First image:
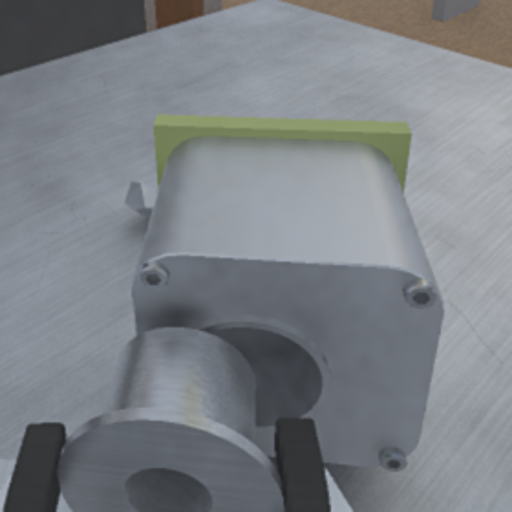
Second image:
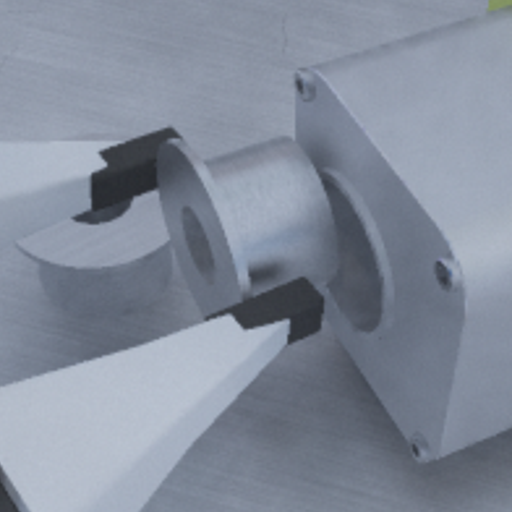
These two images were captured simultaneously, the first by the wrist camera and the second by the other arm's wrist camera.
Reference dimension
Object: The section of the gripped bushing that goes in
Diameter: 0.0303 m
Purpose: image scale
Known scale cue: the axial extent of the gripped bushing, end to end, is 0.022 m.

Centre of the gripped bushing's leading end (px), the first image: [184, 378]
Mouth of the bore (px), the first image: [249, 379]
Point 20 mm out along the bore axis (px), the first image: [246, 483]
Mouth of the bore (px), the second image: [343, 256]
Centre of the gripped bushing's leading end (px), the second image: [302, 209]
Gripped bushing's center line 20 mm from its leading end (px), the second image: [209, 241]
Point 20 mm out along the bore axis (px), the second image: [248, 290]
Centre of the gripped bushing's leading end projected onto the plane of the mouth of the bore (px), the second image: [310, 207]
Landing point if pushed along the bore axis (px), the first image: [185, 370]
